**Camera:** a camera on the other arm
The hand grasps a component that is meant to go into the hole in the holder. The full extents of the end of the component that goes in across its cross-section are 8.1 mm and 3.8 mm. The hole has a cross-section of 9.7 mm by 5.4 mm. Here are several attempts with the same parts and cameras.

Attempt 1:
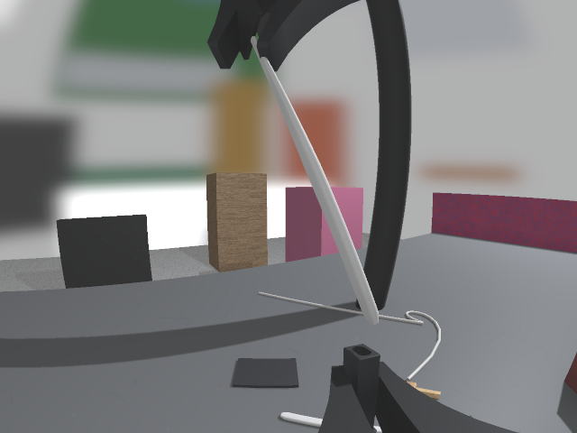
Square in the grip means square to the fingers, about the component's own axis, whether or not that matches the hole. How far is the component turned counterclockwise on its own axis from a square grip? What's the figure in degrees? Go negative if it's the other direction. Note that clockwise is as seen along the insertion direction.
30
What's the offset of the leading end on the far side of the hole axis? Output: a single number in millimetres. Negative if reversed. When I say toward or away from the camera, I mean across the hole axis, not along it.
4
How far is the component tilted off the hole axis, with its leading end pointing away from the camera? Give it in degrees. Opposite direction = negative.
12
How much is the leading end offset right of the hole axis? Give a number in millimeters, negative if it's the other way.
4
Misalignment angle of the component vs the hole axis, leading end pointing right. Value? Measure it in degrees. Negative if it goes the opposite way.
18

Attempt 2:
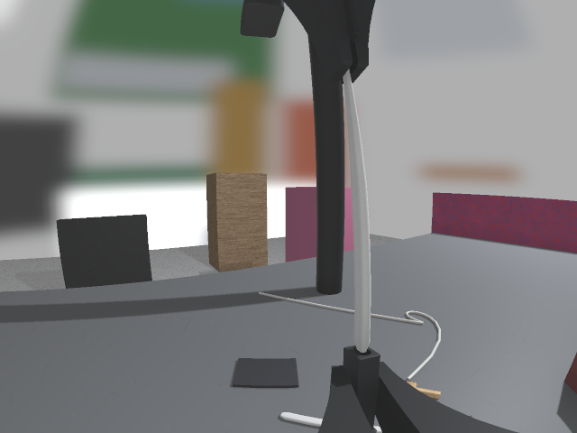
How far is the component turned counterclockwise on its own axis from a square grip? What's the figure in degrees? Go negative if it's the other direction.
0
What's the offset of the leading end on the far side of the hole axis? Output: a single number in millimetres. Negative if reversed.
0
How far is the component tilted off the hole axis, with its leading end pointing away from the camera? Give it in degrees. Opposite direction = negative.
0
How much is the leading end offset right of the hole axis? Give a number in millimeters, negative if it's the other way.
0
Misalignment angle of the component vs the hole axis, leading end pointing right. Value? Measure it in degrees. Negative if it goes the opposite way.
0

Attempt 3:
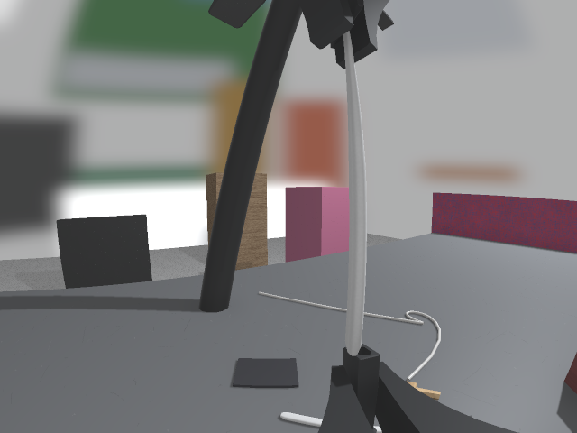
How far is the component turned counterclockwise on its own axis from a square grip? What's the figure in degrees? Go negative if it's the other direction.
-27
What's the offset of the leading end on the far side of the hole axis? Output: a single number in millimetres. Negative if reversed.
-8
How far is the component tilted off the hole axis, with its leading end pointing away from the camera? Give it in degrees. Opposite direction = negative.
3
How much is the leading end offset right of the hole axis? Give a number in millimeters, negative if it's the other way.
-3
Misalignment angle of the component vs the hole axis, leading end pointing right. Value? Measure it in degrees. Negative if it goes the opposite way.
-3

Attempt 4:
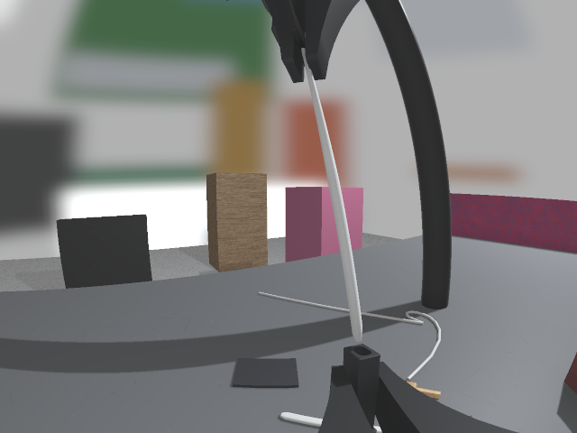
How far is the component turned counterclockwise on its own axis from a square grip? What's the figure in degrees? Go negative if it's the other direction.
1
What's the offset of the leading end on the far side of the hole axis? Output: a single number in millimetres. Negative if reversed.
4
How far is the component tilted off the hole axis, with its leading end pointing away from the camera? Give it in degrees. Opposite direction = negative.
4
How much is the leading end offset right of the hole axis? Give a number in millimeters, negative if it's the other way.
-1
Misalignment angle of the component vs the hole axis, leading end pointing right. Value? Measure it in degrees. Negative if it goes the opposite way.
7

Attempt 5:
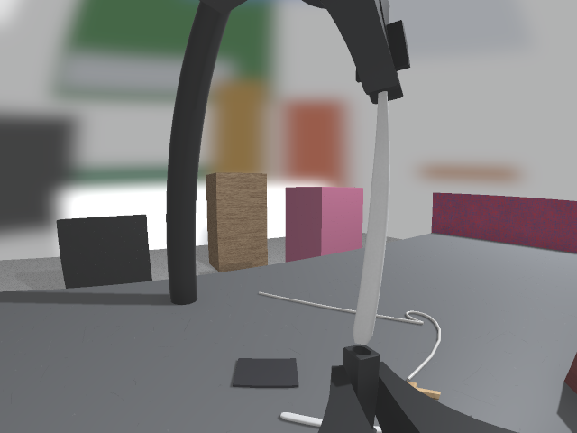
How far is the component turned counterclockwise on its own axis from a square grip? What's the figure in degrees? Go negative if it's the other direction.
-14
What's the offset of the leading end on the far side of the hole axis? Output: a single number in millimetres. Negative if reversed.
0
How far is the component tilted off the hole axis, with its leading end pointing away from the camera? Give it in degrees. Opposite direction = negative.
-9
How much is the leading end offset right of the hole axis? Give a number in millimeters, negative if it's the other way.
0
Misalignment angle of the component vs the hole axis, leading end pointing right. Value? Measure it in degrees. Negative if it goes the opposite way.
-9
